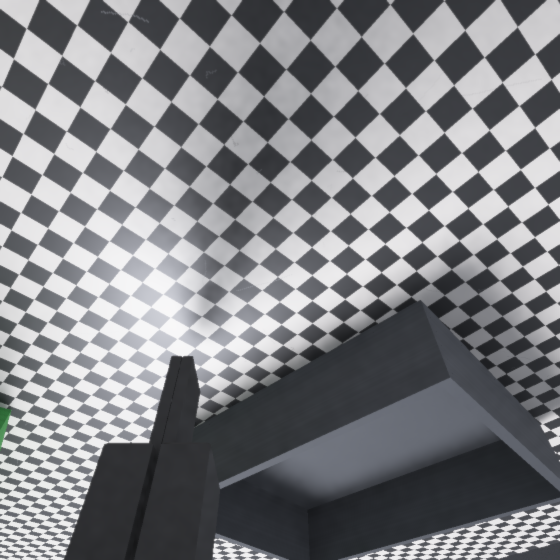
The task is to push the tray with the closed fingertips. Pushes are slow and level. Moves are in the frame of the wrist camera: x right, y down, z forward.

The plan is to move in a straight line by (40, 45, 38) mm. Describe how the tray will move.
It slides, and turns counterclockwise by about 15° (seen from above).

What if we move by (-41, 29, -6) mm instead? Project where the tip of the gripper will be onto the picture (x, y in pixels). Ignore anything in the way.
(64, 461)

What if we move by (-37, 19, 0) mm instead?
(85, 424)
